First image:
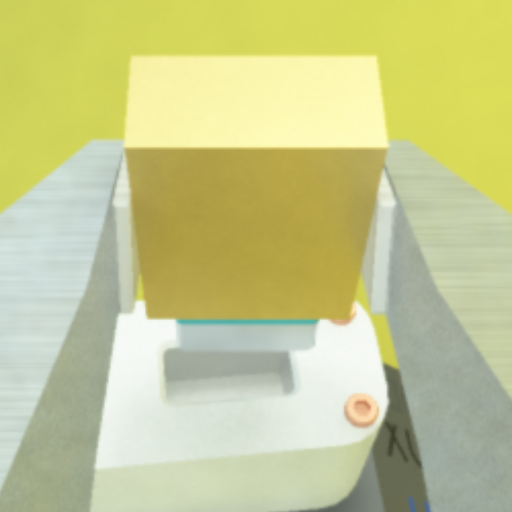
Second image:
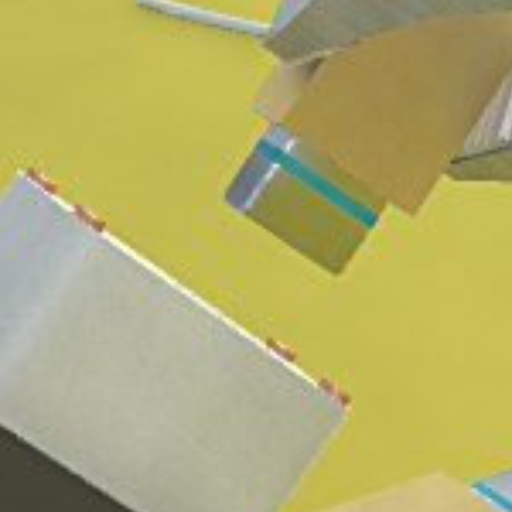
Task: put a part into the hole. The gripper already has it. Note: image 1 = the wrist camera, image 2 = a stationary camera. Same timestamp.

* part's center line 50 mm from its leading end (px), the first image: [253, 133]
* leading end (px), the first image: [245, 324]

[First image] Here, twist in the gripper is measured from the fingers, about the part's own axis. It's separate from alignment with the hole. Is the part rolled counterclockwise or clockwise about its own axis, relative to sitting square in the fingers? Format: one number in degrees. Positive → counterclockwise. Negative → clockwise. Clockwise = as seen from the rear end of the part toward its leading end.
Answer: 0

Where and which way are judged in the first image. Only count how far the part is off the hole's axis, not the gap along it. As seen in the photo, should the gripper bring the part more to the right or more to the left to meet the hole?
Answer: It should bring it more to the left.

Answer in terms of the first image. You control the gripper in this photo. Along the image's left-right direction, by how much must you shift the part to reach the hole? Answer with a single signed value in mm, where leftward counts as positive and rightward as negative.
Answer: +2 mm
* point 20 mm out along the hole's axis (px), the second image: [284, 211]

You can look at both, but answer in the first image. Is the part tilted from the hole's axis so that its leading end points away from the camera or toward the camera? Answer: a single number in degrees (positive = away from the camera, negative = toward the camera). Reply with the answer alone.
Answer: 1

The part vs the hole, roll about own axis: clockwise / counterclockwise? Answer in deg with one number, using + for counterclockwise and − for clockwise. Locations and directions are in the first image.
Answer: -6

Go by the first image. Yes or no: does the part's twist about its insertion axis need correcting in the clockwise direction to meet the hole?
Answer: No
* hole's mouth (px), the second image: [214, 311]

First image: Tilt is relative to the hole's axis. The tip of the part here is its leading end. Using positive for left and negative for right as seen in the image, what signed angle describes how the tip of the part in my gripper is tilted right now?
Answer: -2°
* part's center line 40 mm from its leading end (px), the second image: [412, 37]

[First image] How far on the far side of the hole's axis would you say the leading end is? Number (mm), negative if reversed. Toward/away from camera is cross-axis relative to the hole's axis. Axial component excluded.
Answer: 0
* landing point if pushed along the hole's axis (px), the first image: [240, 367]
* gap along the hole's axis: 16 mm
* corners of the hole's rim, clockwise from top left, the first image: [162, 346], [287, 335], [296, 390], [166, 402]
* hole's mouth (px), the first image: [228, 368]
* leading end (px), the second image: [279, 238]
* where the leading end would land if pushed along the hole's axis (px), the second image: [223, 317]

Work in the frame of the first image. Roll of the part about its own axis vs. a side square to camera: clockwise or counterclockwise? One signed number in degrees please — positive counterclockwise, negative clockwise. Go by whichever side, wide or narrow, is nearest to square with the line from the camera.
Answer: 3

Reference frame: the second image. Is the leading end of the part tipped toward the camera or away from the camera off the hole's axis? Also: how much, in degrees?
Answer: away, 1 deg
